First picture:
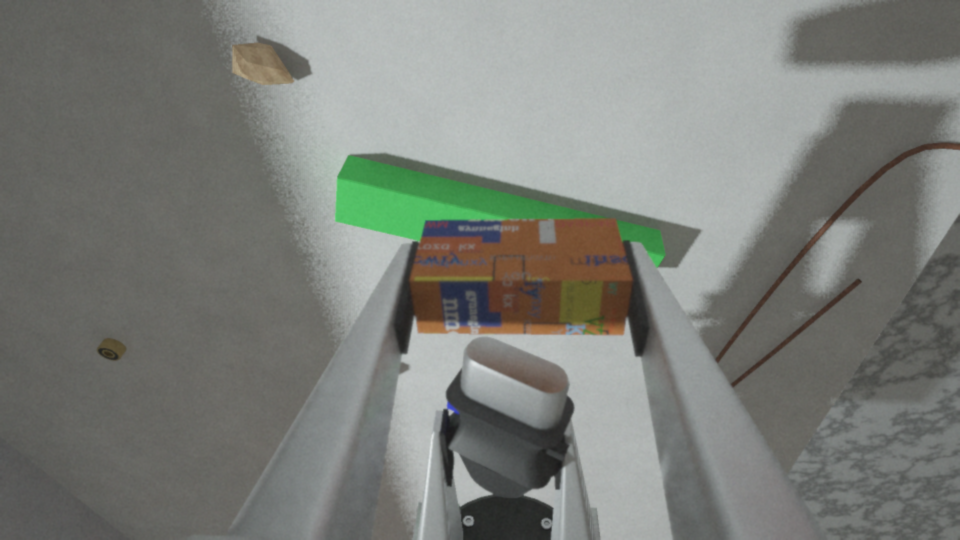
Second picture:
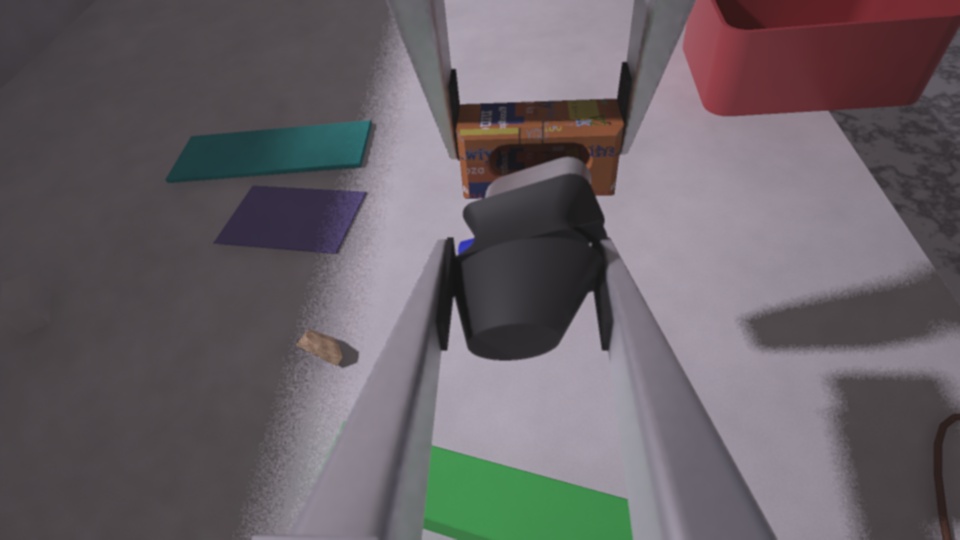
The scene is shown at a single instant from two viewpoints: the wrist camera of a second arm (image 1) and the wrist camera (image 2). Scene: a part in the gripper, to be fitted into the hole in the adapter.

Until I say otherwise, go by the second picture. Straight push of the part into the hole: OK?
No. Swing the part's tail end 7° to the right, pivoting on its tip. Roll it 23° clockwise, as seen from its tail end. Shift the part 0.8 mm to the right and 3.0 mm further from the camera. Then push it straight in.

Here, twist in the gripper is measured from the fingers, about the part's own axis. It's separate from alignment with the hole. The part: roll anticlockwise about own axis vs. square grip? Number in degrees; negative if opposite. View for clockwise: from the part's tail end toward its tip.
23
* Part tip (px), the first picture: [516, 363]
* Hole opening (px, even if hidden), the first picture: [519, 312]
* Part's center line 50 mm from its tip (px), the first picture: [498, 466]
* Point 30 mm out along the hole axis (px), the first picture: [519, 390]
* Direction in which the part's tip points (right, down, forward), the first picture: [0.07, -0.79, -0.61]
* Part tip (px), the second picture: [537, 183]
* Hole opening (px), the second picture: [539, 161]
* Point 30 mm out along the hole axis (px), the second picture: [542, 223]
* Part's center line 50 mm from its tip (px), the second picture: [516, 320]
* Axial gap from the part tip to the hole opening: 15.7 mm
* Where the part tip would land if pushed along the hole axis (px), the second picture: [536, 153]
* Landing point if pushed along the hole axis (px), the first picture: [515, 320]
